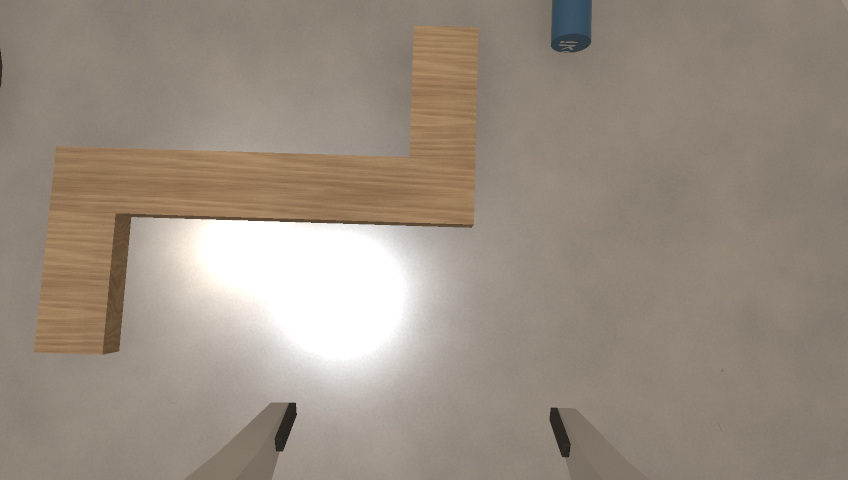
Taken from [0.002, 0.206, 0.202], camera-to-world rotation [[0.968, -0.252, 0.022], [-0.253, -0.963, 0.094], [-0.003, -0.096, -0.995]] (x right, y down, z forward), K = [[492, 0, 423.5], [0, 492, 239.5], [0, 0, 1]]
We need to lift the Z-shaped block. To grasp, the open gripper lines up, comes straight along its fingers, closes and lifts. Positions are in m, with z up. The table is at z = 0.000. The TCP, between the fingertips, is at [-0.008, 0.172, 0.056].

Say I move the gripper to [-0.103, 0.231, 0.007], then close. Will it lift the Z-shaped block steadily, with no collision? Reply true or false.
false

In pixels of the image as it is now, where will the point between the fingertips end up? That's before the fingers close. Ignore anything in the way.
[151, 293]

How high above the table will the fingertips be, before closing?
0.007 m
